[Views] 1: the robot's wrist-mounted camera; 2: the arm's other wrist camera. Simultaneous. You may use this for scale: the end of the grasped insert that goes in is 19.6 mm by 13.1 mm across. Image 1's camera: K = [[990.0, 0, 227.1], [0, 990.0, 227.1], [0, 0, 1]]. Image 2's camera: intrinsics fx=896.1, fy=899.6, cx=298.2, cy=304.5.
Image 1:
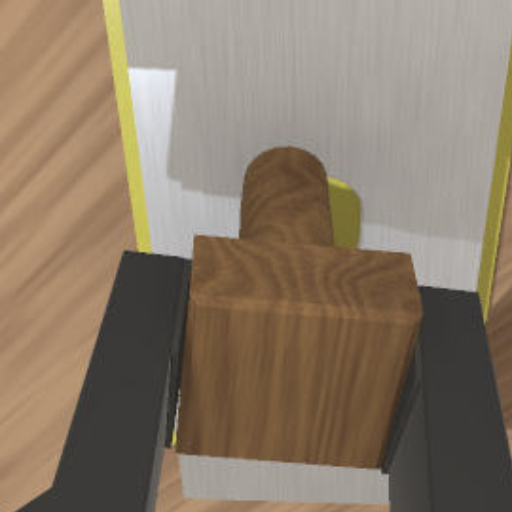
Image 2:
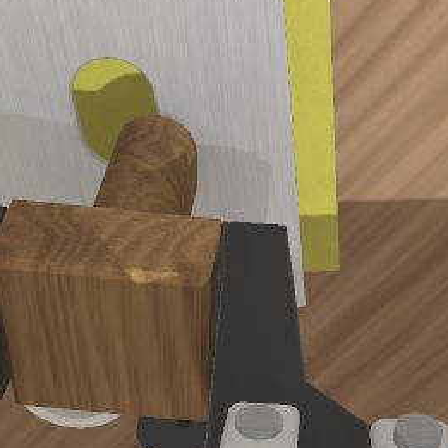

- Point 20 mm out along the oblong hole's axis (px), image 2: (95, 182)
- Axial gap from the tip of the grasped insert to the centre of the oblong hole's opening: 2.8 mm
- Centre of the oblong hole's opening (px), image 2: (116, 117)
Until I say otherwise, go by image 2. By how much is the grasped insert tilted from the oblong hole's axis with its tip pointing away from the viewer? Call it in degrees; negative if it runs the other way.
-4.1
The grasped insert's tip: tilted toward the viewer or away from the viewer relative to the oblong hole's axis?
Toward
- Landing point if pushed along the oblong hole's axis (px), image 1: (283, 188)
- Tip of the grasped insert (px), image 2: (157, 166)
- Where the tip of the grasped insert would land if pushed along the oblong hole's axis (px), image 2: (160, 157)
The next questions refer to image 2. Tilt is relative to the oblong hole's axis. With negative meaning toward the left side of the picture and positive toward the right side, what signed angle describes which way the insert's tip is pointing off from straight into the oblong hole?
+1.7°
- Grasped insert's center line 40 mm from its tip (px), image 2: (108, 335)
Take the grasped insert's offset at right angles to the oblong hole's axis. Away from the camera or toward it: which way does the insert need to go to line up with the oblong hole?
toward
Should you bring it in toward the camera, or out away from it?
In toward the camera
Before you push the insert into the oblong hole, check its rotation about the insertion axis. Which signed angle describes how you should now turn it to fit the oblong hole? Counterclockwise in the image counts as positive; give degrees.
+8.2°
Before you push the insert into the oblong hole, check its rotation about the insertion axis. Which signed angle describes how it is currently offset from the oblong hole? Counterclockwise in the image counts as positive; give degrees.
-8.2°
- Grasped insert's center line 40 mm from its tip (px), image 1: (291, 377)
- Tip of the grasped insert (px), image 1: (282, 199)
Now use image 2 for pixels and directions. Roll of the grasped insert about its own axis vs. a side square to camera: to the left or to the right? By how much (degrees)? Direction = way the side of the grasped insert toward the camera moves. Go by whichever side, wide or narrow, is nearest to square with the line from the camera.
Left, 14.7°
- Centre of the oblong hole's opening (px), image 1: (319, 227)
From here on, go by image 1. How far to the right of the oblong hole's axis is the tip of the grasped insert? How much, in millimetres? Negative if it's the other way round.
-6.1
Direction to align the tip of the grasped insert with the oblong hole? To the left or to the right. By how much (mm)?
Right, 6.1 mm
